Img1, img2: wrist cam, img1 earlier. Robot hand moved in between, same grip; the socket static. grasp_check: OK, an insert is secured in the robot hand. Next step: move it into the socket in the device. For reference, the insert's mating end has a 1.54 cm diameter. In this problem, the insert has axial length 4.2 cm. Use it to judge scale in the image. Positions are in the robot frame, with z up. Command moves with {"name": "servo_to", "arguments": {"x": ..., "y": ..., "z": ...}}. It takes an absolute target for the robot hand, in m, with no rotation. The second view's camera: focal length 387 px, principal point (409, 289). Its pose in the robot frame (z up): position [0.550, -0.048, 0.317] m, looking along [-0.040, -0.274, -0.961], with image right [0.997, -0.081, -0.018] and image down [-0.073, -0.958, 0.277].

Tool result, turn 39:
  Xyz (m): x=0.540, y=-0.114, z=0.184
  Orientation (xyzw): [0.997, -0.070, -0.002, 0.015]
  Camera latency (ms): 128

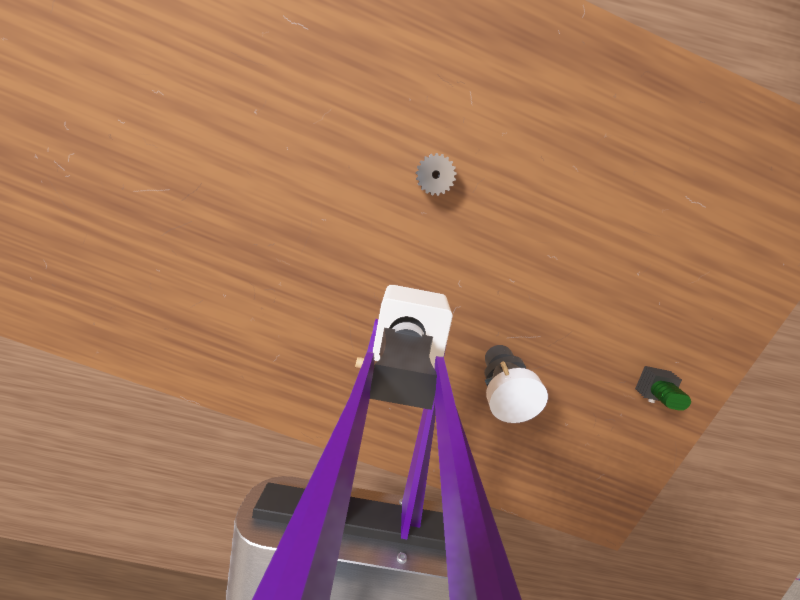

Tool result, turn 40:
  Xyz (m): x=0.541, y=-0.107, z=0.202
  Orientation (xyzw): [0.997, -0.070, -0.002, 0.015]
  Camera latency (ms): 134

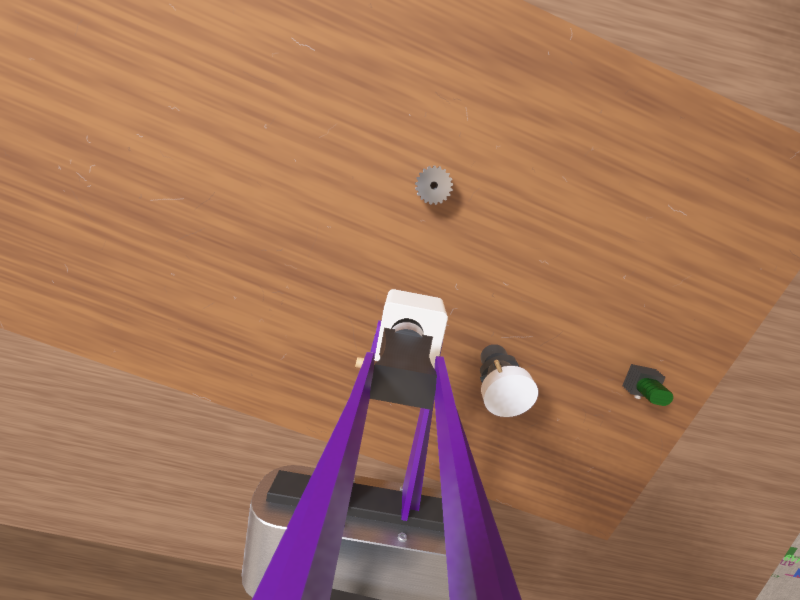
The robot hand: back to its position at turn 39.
{"name": "servo_to", "arguments": {"x": 0.540, "y": -0.114, "z": 0.184}}
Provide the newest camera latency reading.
134 ms
